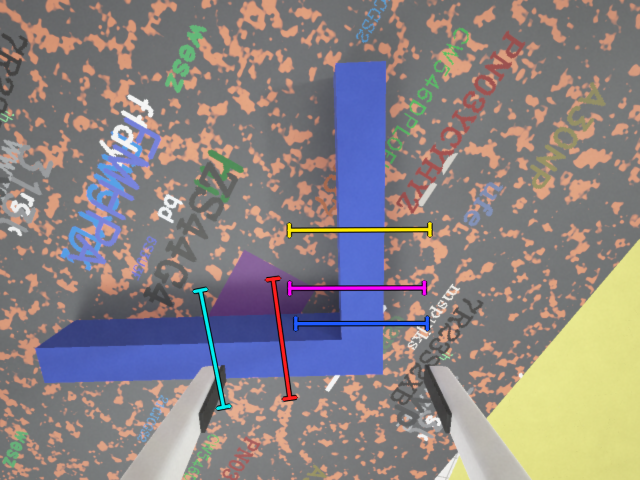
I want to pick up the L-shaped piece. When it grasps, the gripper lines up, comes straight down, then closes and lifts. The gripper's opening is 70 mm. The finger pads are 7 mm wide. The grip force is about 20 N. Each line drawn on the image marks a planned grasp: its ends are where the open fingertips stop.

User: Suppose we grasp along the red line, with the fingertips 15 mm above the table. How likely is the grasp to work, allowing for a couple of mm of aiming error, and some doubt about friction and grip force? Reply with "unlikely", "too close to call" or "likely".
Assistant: likely
